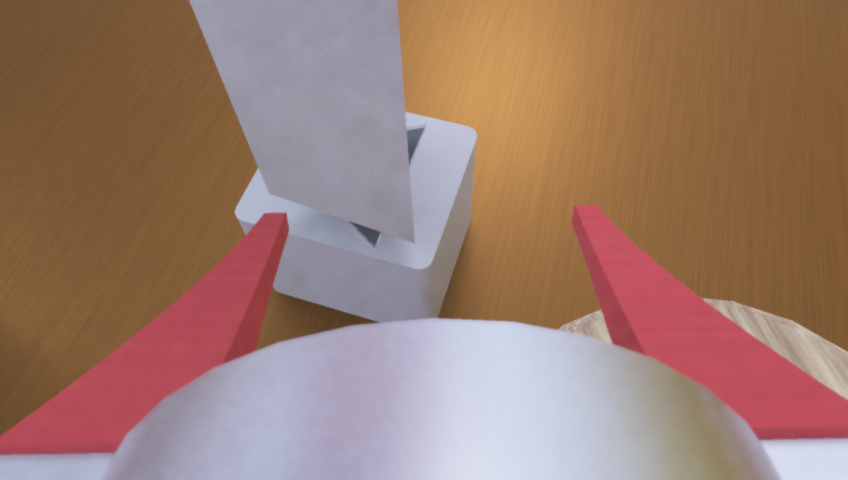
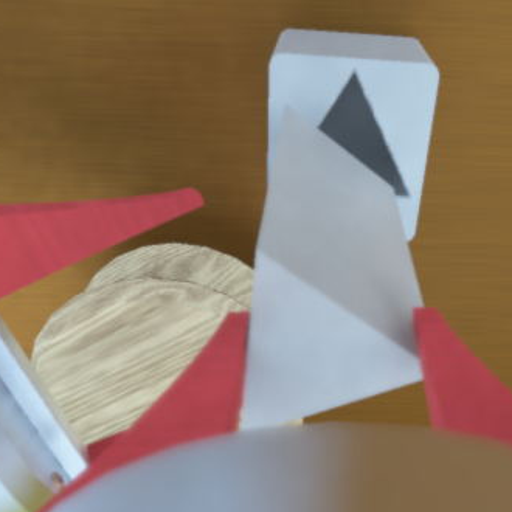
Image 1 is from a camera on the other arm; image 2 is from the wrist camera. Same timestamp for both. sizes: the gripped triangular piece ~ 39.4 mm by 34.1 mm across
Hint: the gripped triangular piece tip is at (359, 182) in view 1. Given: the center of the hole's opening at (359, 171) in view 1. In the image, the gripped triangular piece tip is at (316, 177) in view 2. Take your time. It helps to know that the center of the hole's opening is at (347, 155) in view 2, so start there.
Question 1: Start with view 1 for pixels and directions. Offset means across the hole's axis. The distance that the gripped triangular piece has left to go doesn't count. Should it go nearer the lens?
No

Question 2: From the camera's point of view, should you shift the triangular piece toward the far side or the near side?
The far side

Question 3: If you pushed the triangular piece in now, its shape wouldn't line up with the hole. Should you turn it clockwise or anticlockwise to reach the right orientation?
Turn it clockwise.
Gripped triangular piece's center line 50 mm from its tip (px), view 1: (328, 20)
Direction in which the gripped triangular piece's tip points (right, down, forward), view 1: [0.02, 0.51, 0.86]
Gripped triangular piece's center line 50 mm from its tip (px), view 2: (315, 253)
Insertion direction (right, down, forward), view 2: [0.00, -0.56, 0.83]
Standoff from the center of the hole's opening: 8 mm
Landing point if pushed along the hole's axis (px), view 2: (317, 167)
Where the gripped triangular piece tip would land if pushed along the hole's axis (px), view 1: (363, 201)

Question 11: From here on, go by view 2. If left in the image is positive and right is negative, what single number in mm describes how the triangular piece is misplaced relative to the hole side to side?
+9 mm

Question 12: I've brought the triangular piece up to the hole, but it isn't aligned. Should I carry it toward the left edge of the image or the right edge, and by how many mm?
The right edge, 9 mm
